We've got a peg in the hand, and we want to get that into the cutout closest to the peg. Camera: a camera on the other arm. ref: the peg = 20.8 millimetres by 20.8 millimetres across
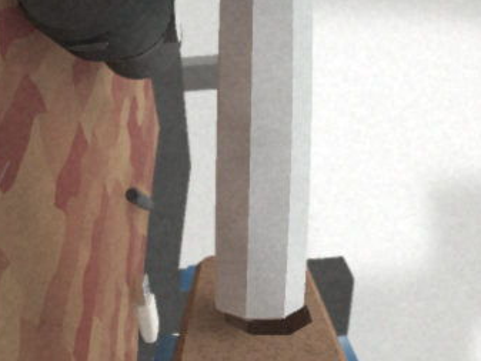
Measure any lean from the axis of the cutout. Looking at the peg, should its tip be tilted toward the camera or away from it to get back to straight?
away

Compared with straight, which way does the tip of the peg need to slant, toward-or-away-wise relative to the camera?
Away from the camera

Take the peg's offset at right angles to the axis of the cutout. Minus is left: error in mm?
-3 mm

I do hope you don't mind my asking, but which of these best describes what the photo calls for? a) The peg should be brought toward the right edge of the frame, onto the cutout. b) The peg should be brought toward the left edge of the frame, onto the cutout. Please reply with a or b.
a
